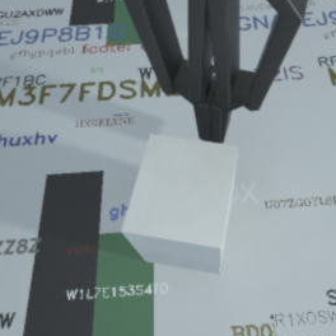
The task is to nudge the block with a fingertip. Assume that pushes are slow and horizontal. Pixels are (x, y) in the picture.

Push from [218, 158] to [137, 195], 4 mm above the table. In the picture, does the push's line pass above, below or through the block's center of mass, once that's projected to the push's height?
Above it

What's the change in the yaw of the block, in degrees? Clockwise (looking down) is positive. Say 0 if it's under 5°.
-15
